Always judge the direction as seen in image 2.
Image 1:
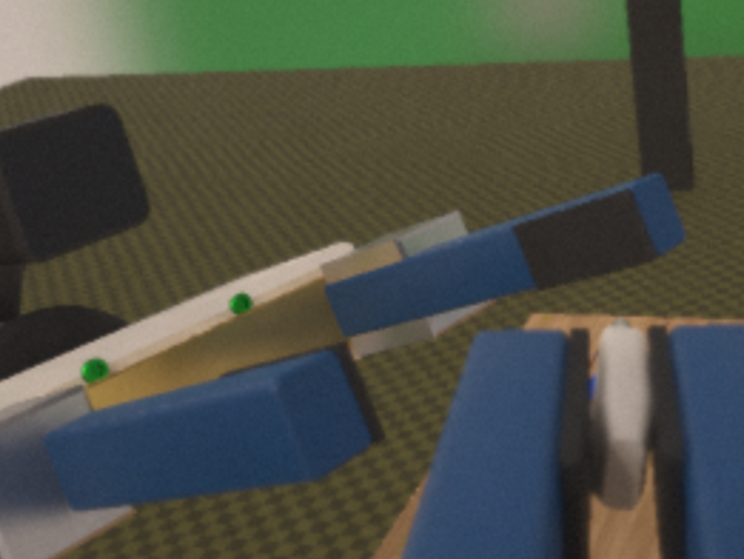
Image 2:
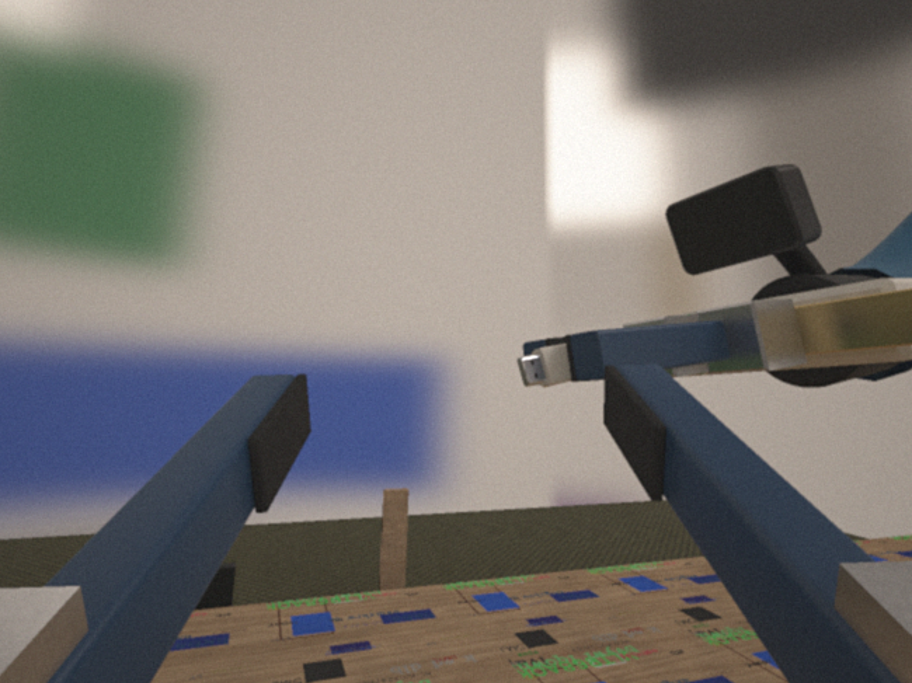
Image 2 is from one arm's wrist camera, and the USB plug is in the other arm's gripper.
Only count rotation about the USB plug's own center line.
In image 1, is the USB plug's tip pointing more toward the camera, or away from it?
Away
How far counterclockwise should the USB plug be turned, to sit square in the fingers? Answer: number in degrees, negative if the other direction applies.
-8
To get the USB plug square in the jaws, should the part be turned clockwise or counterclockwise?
Clockwise
